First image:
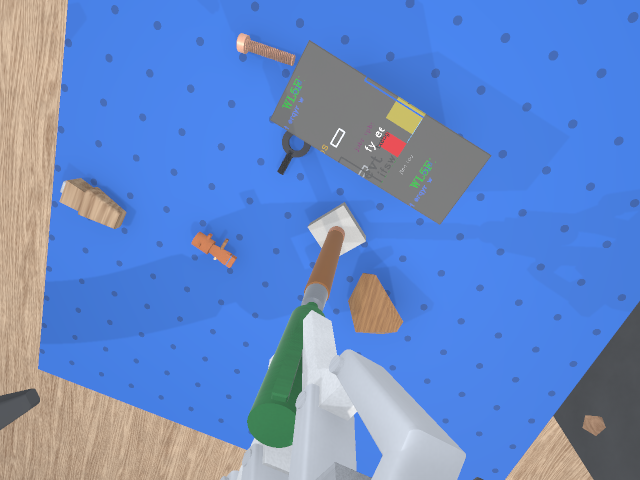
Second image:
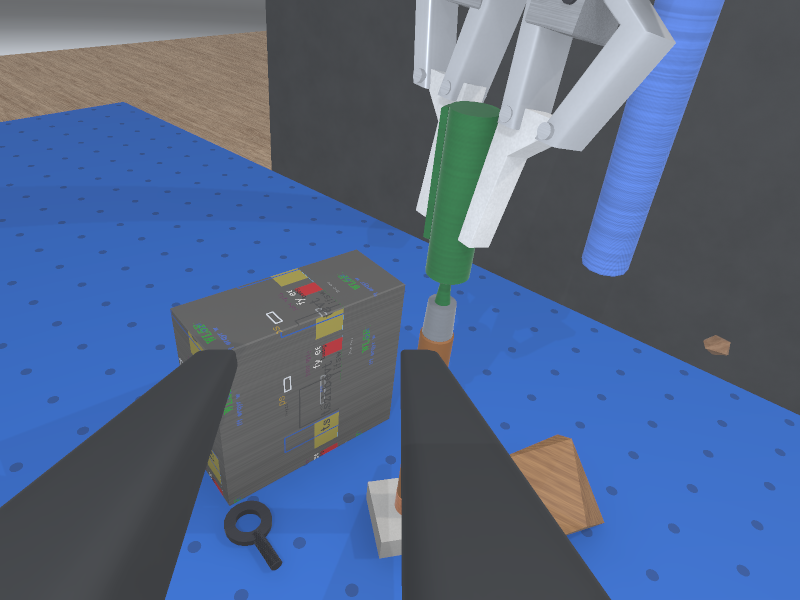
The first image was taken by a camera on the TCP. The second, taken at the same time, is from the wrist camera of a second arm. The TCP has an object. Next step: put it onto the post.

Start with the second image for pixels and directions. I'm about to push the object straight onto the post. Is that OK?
Yes. It's lined up and straight, so push it straight on.

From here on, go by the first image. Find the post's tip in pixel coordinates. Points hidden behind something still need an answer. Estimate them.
[308, 317]

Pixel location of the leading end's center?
[308, 320]

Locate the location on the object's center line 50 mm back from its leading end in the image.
[281, 405]

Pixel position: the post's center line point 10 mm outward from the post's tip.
[304, 329]

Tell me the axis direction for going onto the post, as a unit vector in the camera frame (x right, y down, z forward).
[0.13, -0.30, 0.94]

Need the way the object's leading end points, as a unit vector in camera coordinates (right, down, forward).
[0.13, -0.31, 0.94]

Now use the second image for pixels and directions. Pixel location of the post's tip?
[446, 279]

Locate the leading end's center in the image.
[447, 273]

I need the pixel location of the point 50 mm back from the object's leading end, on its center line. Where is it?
[471, 135]

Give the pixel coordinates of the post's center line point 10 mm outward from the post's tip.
[450, 255]

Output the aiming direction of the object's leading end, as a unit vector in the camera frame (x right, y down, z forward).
[-0.10, 0.82, 0.57]

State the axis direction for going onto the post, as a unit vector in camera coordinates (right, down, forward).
[-0.09, 0.82, 0.57]

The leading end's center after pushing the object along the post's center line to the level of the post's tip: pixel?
[446, 279]

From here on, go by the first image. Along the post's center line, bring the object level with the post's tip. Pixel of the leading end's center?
[309, 317]
